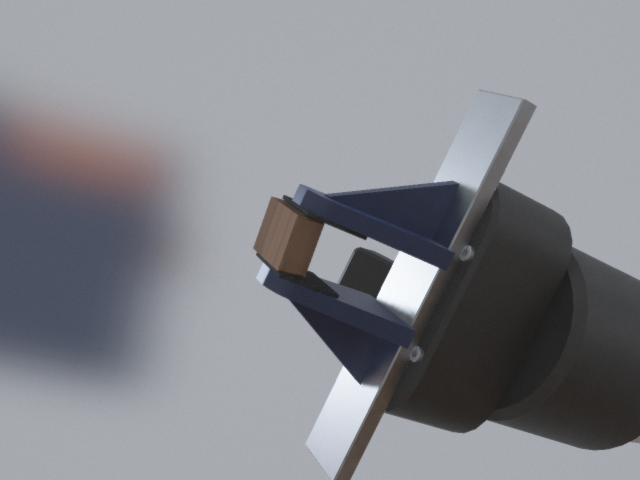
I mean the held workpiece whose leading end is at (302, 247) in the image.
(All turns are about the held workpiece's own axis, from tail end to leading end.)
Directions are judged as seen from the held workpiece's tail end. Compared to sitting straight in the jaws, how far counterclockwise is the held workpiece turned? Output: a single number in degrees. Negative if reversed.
-6
